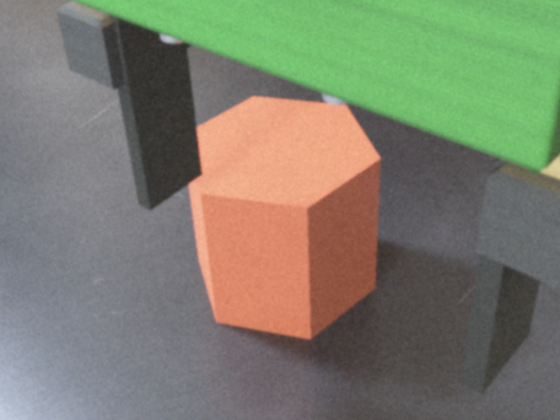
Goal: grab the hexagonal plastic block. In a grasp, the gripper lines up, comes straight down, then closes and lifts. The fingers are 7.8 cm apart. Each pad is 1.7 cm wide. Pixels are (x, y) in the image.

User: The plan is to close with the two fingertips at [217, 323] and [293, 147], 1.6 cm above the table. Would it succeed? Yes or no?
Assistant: Yes
